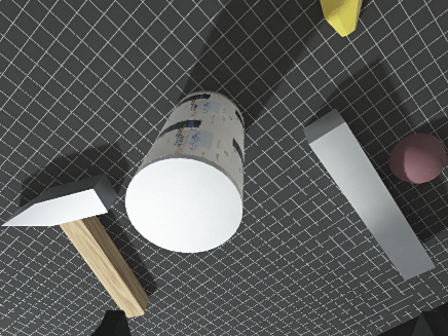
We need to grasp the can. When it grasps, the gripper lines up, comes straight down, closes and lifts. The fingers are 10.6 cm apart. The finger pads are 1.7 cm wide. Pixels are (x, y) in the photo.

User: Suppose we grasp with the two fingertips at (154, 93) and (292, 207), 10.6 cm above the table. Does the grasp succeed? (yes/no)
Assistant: no
